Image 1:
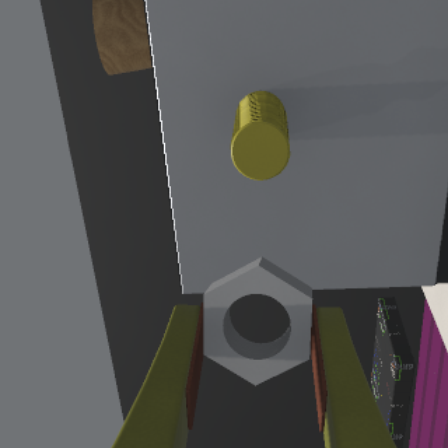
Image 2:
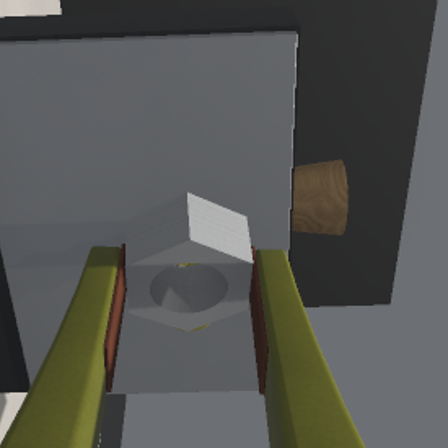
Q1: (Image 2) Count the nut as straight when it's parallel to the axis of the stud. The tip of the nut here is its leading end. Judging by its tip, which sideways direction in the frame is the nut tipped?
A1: Left
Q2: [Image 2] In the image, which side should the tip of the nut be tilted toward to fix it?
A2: Right
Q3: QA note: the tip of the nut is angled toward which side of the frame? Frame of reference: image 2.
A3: Left
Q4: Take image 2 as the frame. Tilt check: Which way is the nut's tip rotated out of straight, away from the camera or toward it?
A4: The tip is rotated 17° toward the camera.
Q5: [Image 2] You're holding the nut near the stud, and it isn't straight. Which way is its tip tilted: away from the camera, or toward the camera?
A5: toward
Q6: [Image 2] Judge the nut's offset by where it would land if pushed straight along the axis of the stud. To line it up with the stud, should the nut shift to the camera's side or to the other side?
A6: the other side
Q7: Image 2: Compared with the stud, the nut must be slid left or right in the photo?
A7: Right
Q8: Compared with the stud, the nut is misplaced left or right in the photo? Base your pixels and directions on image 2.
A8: Left
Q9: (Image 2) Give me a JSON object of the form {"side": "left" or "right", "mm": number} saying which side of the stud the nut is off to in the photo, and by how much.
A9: {"side": "left", "mm": 1.1}
